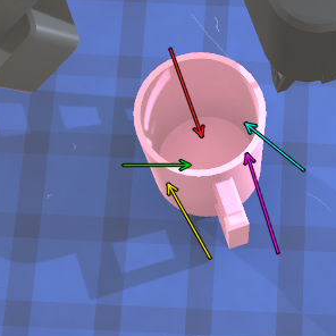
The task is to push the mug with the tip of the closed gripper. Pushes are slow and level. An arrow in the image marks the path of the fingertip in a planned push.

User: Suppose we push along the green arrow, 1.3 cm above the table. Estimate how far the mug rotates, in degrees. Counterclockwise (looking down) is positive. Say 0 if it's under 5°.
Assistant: 0
